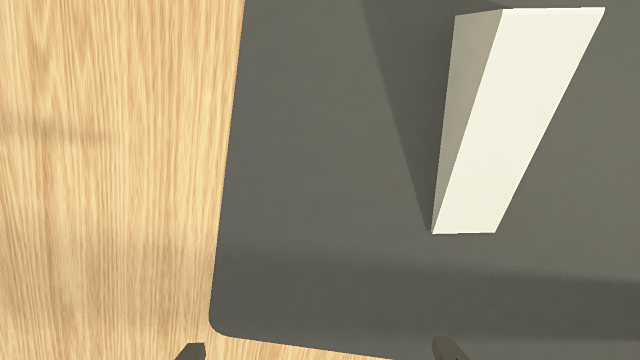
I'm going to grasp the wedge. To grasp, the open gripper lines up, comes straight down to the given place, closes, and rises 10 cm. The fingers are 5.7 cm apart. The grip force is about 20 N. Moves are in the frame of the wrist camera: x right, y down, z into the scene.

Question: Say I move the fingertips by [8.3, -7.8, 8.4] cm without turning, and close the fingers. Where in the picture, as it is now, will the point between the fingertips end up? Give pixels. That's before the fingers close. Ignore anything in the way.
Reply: [491, 104]

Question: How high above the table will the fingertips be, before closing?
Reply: 1.2 cm

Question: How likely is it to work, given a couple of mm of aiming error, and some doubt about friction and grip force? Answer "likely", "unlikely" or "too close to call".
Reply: likely
